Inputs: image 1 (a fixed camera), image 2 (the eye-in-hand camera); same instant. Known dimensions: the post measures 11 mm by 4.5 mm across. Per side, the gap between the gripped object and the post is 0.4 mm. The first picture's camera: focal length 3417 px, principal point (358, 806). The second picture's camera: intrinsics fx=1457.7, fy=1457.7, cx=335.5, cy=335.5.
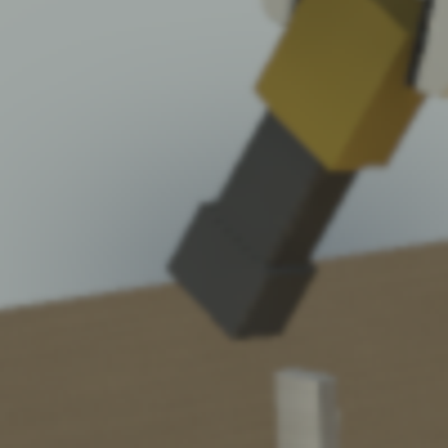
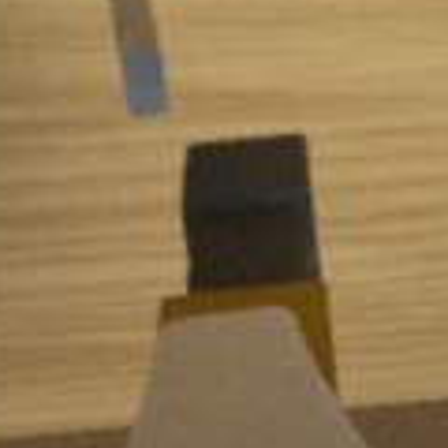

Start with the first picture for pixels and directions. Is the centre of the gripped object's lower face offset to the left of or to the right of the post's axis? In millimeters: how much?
13.8 mm left
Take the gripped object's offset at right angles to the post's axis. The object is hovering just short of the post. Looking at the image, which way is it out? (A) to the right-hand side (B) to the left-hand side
B
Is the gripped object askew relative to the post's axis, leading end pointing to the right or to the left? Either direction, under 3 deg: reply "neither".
left
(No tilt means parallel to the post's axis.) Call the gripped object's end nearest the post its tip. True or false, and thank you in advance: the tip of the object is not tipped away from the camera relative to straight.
False
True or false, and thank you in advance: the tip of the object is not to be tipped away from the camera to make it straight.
True
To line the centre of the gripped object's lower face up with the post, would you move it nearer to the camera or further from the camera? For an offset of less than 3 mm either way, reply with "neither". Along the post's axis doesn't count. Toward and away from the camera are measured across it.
neither
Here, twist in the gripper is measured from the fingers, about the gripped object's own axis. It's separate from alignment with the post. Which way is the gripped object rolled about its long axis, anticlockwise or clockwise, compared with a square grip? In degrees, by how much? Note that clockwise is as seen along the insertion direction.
1 deg anticlockwise
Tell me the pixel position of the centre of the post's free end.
(305, 375)
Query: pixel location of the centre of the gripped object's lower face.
(222, 302)
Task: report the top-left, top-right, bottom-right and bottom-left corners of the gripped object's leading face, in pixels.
(162, 268), (213, 264), (283, 337), (232, 342)
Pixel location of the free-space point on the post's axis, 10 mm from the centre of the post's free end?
(303, 317)
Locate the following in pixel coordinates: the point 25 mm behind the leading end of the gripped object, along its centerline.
(287, 185)
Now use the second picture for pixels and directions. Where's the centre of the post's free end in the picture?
(145, 85)
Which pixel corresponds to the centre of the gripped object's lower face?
(255, 219)
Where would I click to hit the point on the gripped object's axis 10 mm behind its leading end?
(256, 260)
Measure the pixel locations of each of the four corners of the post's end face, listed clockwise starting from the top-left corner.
(119, 56), (161, 49), (170, 112), (130, 118)
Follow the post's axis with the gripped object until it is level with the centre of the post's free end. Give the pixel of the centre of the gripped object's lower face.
(234, 126)
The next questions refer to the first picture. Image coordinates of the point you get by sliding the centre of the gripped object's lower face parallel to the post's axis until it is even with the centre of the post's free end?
(226, 377)
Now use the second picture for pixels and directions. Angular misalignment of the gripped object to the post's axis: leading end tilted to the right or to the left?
right
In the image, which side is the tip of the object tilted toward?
Right
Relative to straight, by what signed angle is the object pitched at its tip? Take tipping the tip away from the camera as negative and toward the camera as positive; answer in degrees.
-33°
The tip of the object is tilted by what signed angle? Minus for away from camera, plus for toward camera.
-33°
